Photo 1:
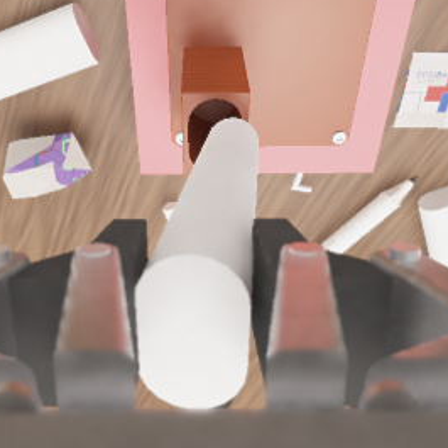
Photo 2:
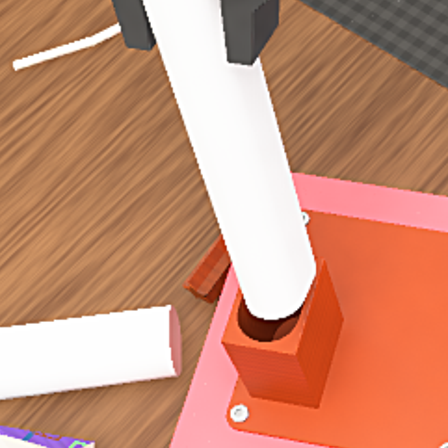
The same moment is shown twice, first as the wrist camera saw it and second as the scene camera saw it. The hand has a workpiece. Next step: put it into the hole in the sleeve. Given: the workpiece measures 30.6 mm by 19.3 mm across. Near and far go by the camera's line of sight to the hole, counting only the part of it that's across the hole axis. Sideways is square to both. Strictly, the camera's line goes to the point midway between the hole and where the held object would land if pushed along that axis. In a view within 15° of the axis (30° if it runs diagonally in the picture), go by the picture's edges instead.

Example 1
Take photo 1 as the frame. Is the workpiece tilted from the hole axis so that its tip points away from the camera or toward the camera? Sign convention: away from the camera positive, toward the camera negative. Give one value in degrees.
16.4

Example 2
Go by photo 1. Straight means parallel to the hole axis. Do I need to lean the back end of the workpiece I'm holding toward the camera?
No.

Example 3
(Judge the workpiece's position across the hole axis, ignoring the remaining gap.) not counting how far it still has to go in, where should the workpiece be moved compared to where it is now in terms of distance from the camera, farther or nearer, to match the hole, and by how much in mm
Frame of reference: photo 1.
nearer, 1.7 mm

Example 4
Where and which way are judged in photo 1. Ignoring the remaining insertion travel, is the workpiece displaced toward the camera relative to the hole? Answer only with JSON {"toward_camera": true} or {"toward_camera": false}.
{"toward_camera": false}

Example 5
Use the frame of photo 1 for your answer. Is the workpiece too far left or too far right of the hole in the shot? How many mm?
Right, 6.0 mm

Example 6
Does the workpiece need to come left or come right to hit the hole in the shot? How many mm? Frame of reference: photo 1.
Left, 6.0 mm

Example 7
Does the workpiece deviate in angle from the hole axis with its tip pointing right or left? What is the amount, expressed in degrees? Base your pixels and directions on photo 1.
right, 5.2 degrees

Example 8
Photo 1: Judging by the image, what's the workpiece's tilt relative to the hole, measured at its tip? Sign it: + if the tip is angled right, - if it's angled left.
5.2°

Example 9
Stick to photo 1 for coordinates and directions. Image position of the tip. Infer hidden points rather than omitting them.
[232, 159]

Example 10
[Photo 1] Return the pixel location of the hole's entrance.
[215, 137]

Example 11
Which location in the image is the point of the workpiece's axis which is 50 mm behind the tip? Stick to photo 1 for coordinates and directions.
[222, 202]

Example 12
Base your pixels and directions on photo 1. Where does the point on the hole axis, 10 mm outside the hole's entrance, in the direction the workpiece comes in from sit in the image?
[215, 150]

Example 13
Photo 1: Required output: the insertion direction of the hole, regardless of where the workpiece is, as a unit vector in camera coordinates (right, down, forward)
[0.00, -0.64, 0.77]

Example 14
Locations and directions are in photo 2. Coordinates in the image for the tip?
[281, 284]

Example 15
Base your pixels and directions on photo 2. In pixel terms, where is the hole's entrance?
[273, 298]

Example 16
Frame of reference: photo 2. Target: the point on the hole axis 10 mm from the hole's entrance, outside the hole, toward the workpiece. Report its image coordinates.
[267, 285]

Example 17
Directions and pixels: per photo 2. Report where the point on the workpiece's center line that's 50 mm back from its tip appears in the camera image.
[246, 168]

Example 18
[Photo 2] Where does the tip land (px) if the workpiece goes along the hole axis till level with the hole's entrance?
[289, 304]

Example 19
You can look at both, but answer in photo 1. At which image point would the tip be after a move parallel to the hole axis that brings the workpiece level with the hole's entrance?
[230, 140]

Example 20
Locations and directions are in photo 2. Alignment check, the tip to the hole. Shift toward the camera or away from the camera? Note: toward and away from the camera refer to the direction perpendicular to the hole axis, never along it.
away

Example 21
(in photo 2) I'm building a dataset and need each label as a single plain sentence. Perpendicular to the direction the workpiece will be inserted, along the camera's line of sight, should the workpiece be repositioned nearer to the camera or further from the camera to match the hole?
It should be repositioned further from the camera.

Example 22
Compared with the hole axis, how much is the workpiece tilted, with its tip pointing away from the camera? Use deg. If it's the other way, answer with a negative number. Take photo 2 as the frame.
-16.9

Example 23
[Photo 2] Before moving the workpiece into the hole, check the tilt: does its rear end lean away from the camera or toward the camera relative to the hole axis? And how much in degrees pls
away, 16.9 degrees
